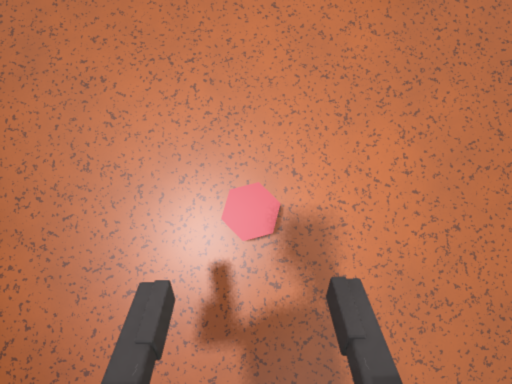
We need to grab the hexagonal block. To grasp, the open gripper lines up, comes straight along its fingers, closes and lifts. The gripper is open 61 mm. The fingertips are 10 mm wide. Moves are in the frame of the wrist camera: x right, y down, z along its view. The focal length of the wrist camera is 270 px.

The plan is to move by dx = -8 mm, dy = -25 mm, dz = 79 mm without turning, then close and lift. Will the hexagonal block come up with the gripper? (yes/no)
yes
